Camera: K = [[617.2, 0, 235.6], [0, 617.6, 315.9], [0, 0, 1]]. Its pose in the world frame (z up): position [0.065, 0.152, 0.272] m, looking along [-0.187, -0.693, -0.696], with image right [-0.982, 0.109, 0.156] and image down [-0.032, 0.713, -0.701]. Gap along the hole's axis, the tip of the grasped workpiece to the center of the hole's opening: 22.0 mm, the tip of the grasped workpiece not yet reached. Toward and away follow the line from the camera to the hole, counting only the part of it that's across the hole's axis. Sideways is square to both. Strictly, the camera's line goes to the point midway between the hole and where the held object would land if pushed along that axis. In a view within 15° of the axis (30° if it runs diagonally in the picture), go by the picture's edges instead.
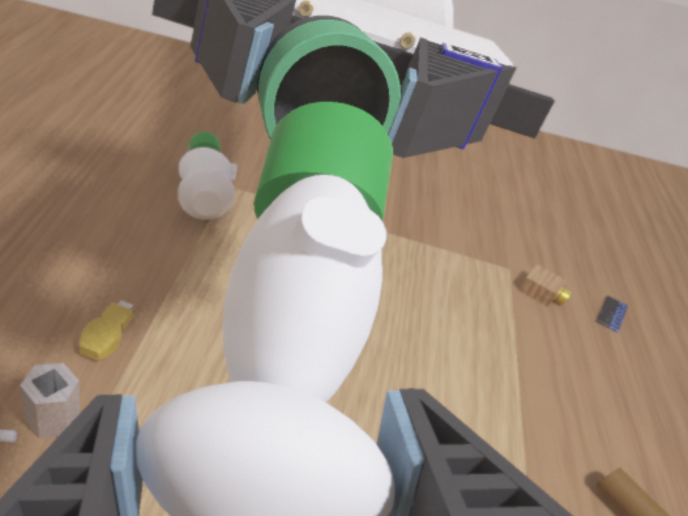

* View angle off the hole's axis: 19°

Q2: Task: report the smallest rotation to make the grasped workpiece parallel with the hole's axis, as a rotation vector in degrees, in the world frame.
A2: [30, -5, 11]
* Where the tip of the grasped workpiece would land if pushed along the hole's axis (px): (316, 114)
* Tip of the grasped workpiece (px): (331, 146)

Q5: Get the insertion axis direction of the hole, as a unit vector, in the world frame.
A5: [-0.10, -0.98, -0.18]
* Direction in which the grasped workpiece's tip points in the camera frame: [0.23, -0.87, 0.44]

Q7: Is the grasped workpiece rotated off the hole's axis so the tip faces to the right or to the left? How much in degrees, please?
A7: Right, 27°

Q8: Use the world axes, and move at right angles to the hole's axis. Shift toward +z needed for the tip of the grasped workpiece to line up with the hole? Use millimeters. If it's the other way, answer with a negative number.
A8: 2

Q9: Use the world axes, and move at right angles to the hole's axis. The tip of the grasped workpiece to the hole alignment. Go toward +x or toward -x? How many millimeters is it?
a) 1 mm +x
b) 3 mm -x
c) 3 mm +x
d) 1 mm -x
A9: b
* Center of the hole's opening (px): (331, 107)

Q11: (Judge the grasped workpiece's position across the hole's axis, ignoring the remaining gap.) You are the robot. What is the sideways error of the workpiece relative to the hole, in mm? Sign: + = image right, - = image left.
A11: -4 mm

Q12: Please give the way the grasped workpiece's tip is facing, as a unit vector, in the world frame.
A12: [-0.28, -0.90, 0.34]

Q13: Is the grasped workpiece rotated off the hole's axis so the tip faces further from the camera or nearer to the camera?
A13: Nearer

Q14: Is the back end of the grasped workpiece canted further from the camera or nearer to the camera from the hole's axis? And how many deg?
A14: Further, 18°
